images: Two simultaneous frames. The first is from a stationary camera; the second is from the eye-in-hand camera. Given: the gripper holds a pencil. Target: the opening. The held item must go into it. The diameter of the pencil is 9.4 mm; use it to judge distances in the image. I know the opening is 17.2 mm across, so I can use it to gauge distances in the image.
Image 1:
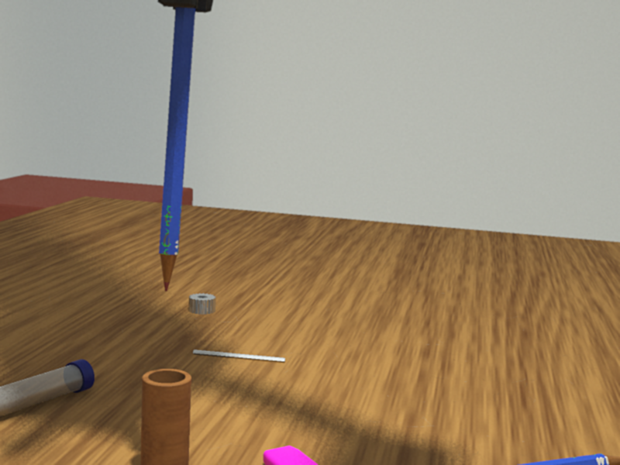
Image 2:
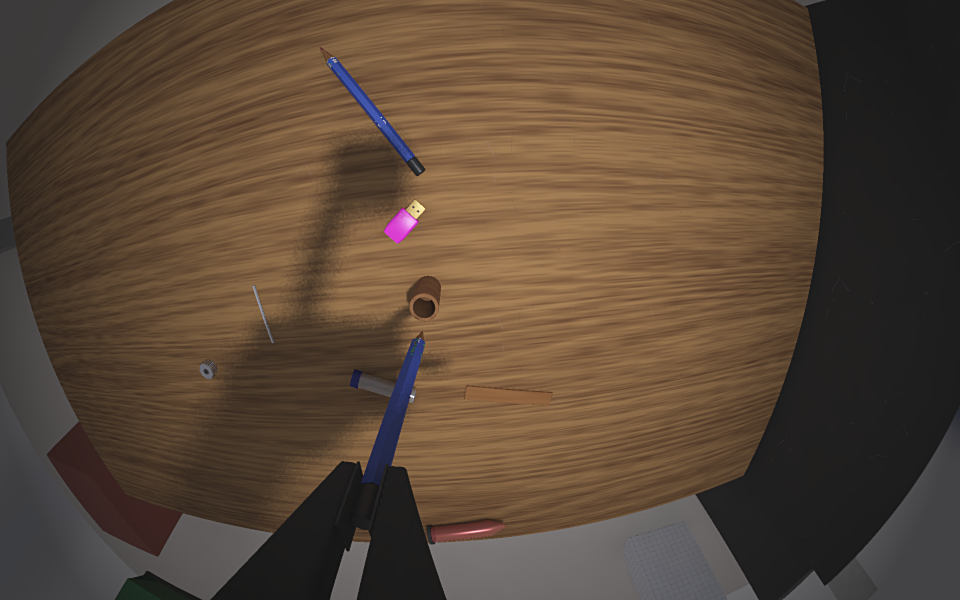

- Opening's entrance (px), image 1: [166, 376]
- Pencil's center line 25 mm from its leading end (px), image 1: [169, 237]
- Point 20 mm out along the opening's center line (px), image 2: [421, 318]
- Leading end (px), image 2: [422, 332]
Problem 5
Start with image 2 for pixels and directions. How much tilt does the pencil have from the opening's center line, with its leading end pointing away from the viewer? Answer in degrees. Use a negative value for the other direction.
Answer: 0
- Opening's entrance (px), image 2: [424, 307]
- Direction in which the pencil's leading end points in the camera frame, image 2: [-0.01, -0.33, 0.94]
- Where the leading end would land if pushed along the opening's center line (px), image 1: [163, 378]
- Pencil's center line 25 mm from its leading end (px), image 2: [416, 349]
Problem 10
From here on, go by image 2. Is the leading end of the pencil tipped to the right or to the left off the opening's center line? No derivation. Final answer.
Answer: Right
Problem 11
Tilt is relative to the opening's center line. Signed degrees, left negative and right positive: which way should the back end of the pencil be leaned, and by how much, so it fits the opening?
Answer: +4°
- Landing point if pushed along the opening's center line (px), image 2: [426, 308]
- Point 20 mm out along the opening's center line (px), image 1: [167, 335]
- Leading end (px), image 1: [166, 291]
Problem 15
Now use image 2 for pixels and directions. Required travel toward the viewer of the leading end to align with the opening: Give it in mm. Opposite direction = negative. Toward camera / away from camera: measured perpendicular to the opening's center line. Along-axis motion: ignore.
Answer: 0.1
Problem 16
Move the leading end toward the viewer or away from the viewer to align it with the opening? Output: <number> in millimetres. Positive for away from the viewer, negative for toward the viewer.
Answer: -0.1
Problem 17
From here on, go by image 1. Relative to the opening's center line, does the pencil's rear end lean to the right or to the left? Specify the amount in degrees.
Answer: 2° right
